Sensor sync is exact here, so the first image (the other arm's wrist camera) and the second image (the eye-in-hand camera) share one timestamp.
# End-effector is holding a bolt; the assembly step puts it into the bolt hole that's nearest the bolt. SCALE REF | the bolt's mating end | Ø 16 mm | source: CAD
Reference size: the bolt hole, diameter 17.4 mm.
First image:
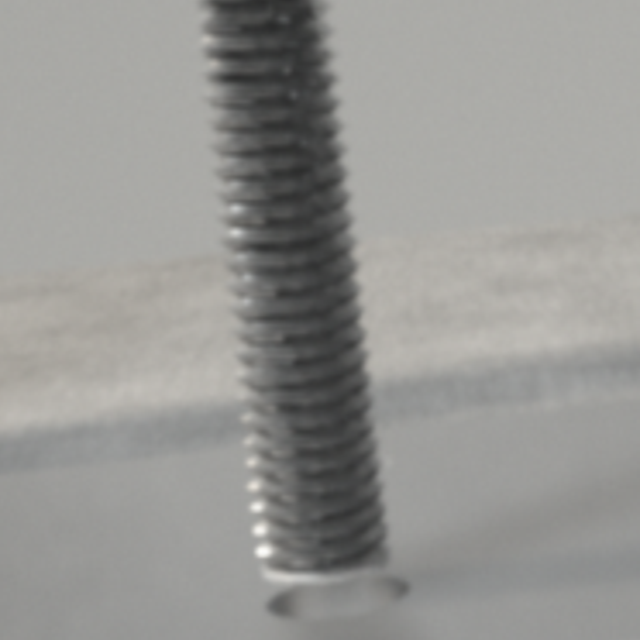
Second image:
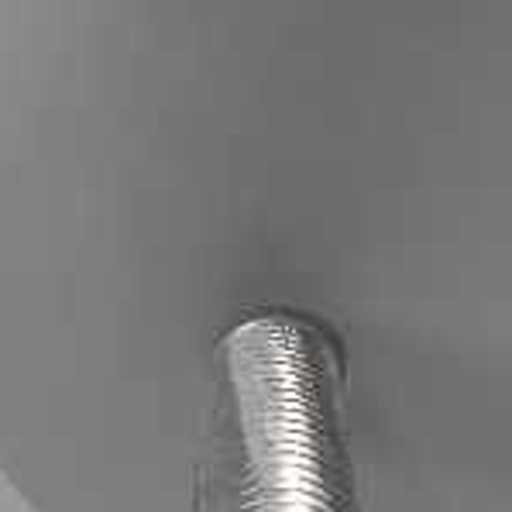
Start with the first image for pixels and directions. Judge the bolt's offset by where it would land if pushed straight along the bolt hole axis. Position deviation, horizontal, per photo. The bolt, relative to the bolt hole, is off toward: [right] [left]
Left
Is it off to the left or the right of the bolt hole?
left
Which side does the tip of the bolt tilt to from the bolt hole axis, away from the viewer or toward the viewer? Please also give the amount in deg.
1° away
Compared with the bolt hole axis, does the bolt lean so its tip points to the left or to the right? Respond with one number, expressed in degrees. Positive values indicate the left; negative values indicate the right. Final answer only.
2
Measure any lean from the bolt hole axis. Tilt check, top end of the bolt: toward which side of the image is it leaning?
Right
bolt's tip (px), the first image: [326, 567]
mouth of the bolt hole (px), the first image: [338, 596]
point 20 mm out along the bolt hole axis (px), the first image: [315, 438]
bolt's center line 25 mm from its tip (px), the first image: [303, 367]
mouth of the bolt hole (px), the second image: [278, 375]
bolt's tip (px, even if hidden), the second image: [274, 379]
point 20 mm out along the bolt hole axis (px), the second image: [279, 431]
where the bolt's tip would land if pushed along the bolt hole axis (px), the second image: [274, 369]
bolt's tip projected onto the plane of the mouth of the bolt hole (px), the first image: [331, 597]
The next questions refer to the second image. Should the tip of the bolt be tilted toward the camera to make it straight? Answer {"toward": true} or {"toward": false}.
{"toward": false}
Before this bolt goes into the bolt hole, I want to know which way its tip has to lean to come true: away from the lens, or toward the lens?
Away from the lens
